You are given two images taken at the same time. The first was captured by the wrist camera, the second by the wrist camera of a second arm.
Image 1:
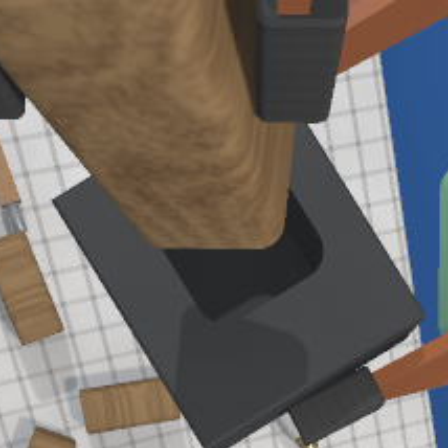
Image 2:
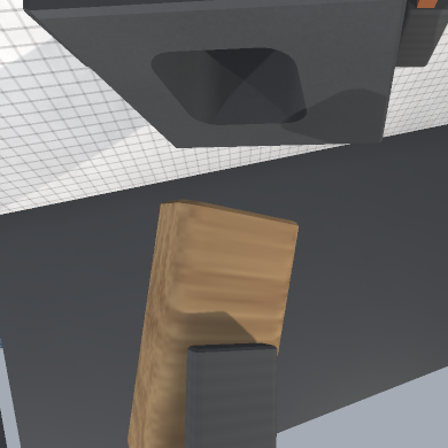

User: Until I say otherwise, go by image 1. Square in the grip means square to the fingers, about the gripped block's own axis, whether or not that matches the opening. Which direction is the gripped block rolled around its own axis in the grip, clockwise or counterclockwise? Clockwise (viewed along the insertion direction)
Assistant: clockwise
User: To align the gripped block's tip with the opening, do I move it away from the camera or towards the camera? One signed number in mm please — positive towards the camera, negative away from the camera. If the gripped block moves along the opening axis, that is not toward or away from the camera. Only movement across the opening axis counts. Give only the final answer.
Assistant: 0.6
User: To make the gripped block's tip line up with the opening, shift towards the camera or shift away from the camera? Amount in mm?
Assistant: towards, 0.6 mm
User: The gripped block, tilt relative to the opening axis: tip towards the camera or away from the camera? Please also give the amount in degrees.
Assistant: towards, 5 degrees
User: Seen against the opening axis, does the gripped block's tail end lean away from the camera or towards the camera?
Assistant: away
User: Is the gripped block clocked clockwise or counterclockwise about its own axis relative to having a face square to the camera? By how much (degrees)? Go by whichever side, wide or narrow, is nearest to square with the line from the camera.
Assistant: clockwise, 32 degrees
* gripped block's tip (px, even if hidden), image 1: (217, 178)
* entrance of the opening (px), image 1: (237, 237)
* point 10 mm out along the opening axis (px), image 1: (236, 216)
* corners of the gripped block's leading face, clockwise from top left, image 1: (159, 113), (293, 109), (278, 247), (143, 245)
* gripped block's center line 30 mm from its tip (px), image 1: (150, 44)
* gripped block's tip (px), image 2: (229, 211)
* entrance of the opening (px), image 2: (237, 93)
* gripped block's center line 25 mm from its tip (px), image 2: (210, 331)
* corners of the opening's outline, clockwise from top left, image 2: (138, 53), (292, 46), (309, 122), (198, 125)
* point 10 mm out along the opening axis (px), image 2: (235, 140)
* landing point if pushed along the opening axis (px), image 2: (232, 98)
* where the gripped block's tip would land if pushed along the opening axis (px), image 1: (224, 236)
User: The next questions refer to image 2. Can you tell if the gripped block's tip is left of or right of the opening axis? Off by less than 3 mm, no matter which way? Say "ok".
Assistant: ok
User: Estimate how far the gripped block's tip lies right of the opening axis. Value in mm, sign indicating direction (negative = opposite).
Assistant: -0.9
